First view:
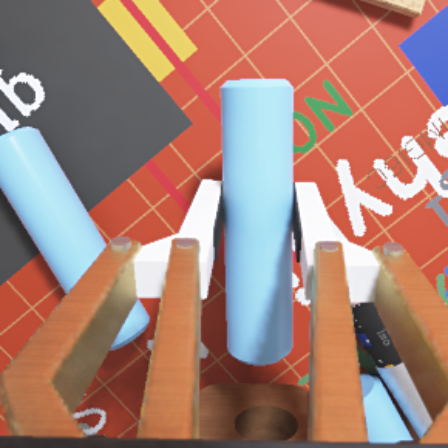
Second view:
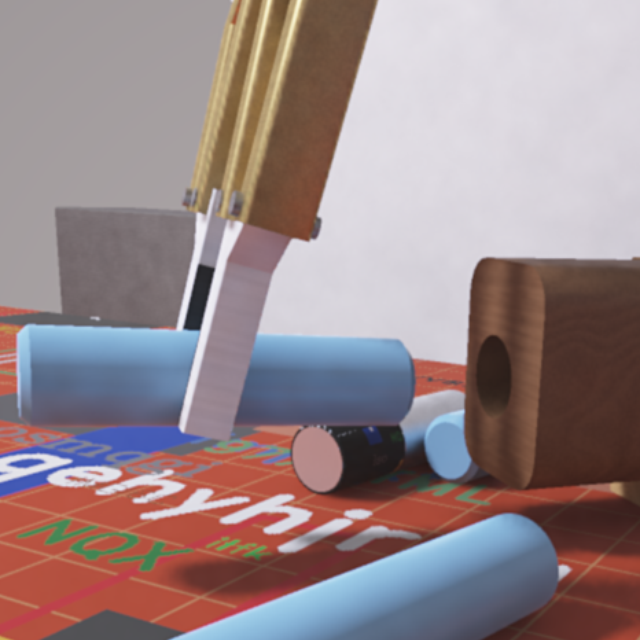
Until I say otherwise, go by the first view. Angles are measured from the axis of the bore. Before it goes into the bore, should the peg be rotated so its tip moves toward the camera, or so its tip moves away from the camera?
It should be rotated so its tip moves toward the camera.
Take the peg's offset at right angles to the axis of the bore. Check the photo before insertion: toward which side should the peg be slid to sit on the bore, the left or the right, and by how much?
The right, 2.7 mm
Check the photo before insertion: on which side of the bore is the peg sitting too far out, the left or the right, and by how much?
The left, 2.7 mm
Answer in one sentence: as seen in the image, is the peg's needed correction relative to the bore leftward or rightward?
Its needed correction is rightward.
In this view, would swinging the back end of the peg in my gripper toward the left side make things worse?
Yes
